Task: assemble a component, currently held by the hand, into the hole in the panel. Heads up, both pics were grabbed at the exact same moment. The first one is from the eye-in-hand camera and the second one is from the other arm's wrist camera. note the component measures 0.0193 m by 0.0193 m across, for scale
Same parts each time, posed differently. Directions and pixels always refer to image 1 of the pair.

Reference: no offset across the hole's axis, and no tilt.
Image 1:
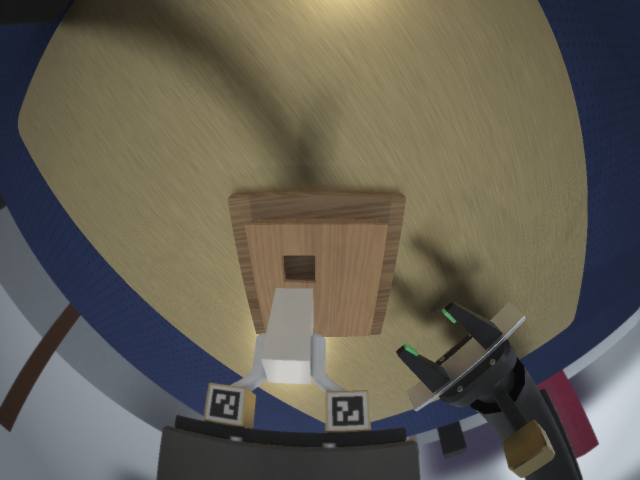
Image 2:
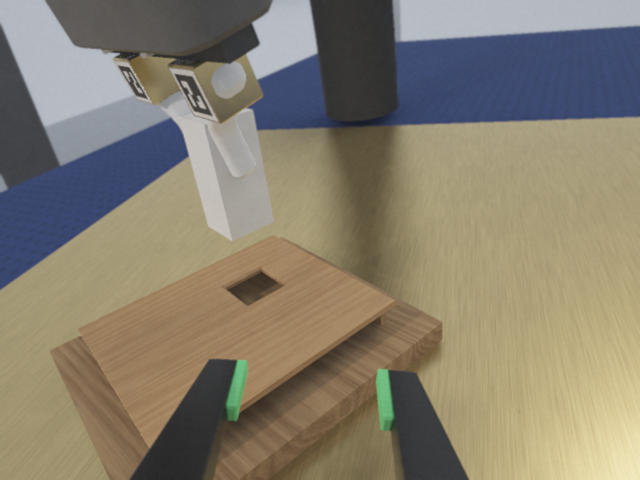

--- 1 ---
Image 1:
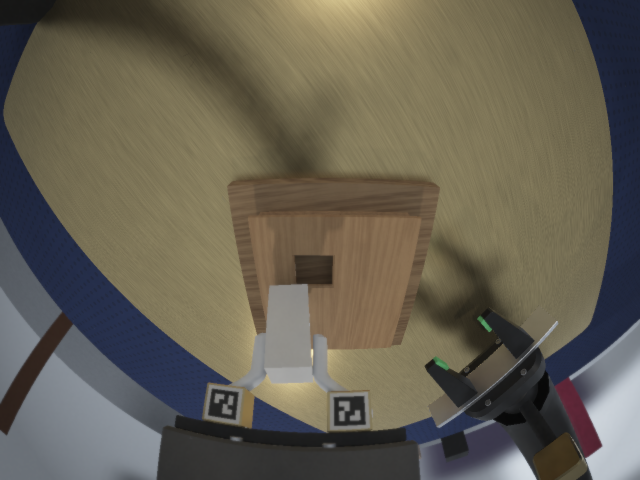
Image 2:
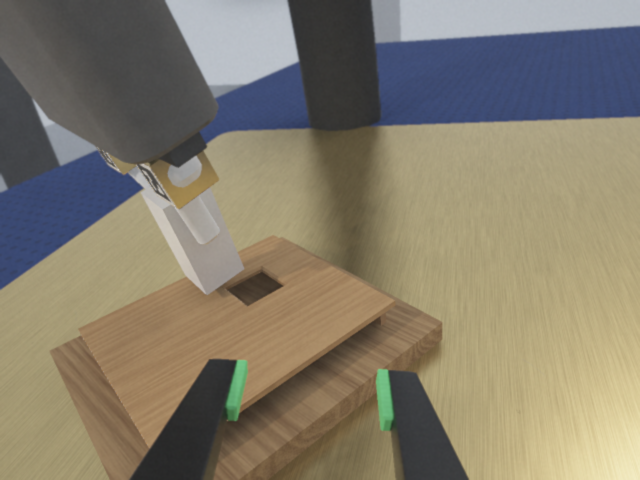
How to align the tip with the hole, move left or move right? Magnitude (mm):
11 mm right

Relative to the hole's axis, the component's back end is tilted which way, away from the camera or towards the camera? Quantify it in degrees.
10° away

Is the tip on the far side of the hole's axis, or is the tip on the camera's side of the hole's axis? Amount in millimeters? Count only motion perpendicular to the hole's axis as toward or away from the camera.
13 mm to the far side

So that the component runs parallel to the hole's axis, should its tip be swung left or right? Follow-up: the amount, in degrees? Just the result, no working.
6° right

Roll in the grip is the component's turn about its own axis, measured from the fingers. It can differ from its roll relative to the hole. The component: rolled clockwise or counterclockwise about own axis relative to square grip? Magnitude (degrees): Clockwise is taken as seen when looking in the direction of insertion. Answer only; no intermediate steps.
0°
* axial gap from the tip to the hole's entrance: 7 mm

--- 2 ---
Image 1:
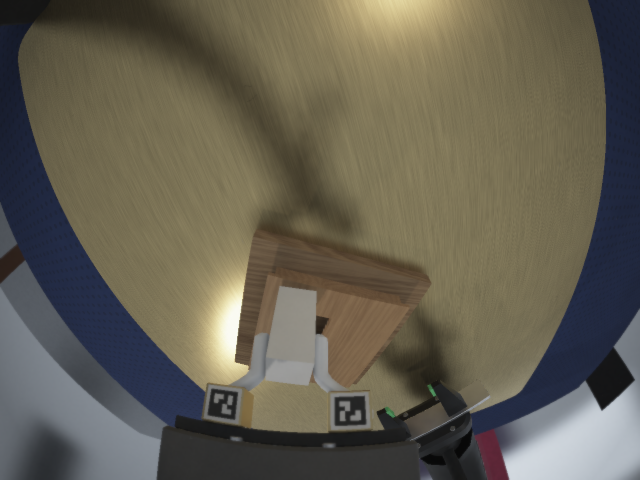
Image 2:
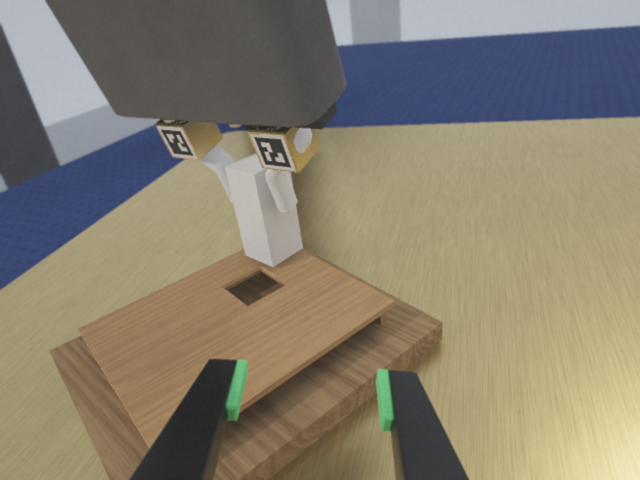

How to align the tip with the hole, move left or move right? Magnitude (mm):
8 mm right

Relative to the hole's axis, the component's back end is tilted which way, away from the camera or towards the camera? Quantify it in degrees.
0°

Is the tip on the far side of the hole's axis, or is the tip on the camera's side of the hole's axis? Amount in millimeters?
22 mm to the camera's side

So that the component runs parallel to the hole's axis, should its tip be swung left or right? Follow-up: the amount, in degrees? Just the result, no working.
0°

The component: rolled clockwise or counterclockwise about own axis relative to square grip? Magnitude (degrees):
10° clockwise
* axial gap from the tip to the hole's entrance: 2 mm

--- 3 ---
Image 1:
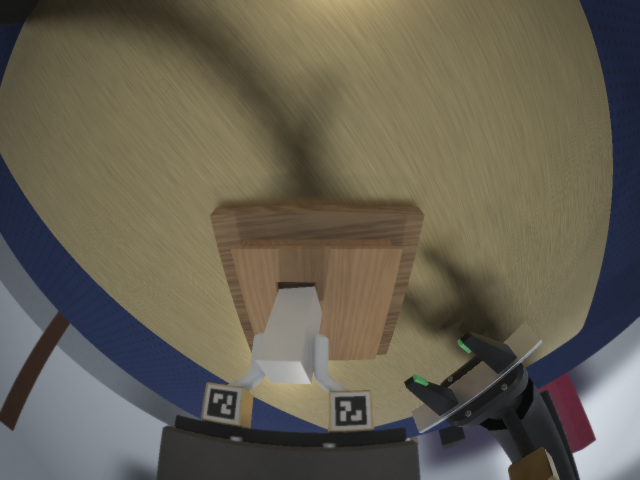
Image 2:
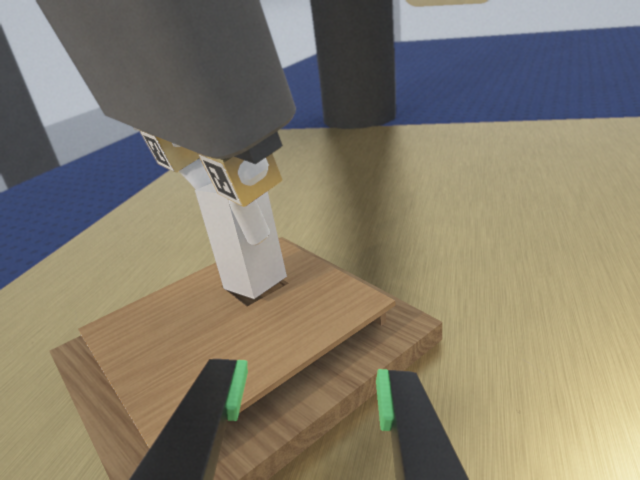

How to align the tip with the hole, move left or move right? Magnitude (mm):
2 mm left

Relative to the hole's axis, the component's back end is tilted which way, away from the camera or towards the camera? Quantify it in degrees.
0°

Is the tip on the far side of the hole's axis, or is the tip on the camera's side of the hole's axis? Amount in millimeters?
0 mm

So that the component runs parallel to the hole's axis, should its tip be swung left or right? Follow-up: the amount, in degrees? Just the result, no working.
6° left

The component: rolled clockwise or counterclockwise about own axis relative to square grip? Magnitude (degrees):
11° counterclockwise
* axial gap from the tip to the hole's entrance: 3 mm

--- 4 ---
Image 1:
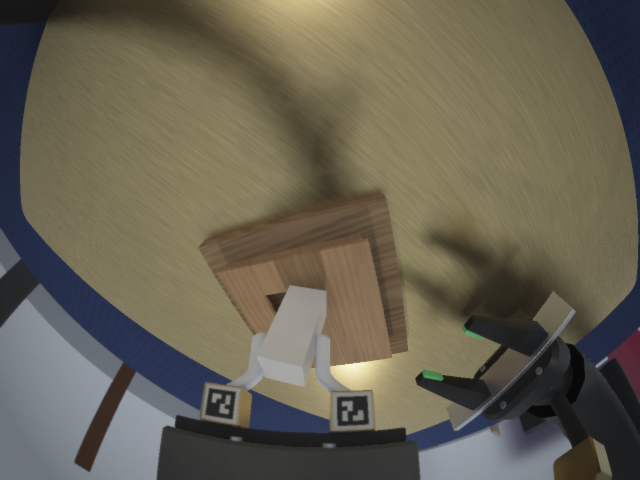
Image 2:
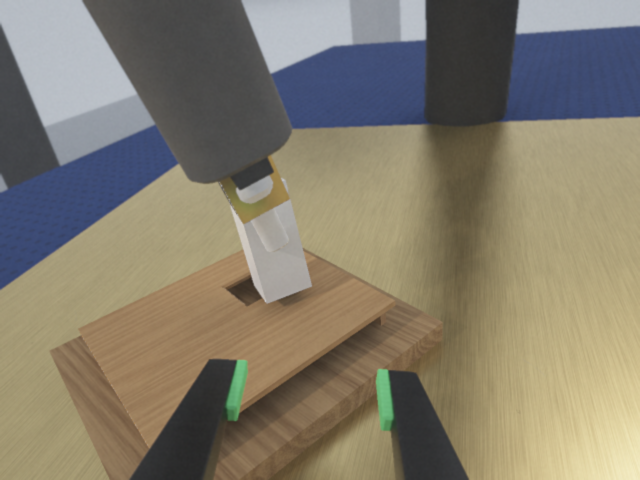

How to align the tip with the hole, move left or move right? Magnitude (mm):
11 mm left

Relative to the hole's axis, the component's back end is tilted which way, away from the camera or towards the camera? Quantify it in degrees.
4° away

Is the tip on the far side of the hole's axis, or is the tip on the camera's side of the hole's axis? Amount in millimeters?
11 mm to the camera's side

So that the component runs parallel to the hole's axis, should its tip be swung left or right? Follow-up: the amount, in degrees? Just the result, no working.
8° left

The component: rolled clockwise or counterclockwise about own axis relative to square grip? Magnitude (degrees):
0°
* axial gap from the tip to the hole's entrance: 4 mm

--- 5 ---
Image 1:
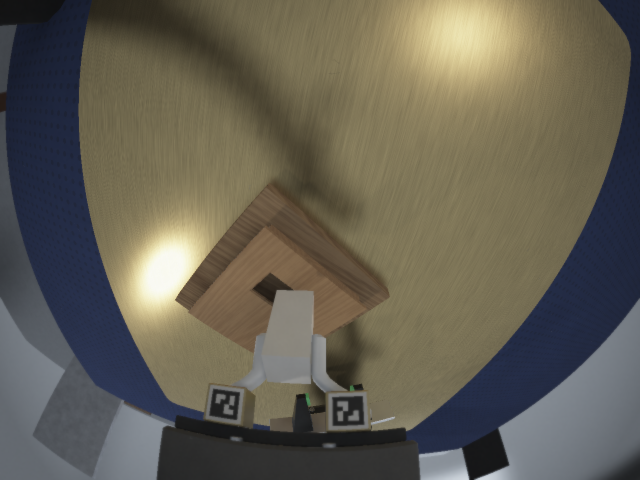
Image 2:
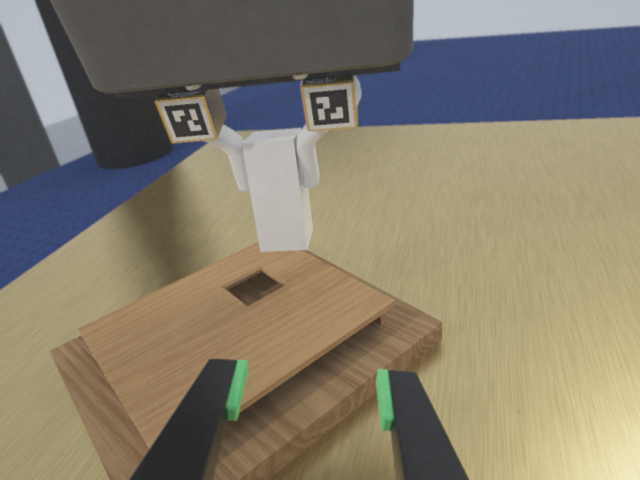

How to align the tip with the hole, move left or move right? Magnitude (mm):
15 mm left

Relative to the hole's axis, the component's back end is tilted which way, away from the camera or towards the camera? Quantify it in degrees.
5° towards

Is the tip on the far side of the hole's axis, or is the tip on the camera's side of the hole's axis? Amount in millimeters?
10 mm to the camera's side

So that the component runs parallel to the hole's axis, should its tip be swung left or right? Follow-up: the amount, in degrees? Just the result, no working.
1° left

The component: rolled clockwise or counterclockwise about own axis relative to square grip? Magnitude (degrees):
1° clockwise
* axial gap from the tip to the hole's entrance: 17 mm
